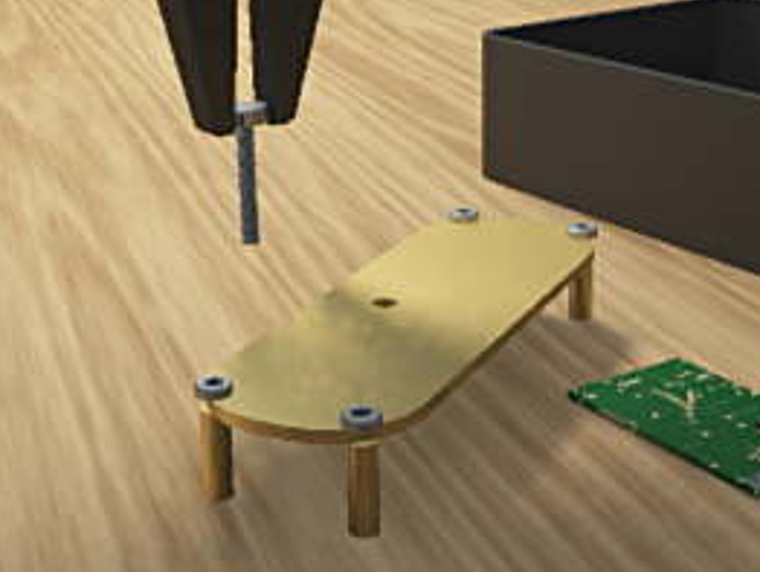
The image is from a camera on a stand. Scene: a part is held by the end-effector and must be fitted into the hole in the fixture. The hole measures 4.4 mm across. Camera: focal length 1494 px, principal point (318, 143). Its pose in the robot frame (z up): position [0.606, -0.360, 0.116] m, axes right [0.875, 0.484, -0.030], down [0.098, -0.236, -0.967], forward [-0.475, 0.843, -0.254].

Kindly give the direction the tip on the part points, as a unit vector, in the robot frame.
[0.01, -0.01, -1.00]
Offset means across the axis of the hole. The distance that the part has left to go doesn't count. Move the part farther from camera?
No
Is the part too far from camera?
Yes
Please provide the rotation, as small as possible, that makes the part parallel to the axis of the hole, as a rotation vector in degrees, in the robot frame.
[0, 1, 0]
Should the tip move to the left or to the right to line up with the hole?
right
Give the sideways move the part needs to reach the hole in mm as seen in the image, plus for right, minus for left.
+26 mm
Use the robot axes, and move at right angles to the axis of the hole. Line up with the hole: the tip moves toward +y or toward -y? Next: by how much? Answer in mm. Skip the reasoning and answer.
-y, 15 mm
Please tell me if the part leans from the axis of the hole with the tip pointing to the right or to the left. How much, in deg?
right, 1°
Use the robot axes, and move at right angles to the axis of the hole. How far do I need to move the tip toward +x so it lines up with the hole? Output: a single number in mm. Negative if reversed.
38
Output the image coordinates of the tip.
(250, 243)
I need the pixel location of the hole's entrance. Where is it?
(385, 302)
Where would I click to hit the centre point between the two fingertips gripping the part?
(245, 127)
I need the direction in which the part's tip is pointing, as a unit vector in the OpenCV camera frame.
[0.04, 0.97, 0.24]
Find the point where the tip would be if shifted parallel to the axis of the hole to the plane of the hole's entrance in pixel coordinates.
(251, 250)
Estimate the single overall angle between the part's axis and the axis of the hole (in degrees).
1°
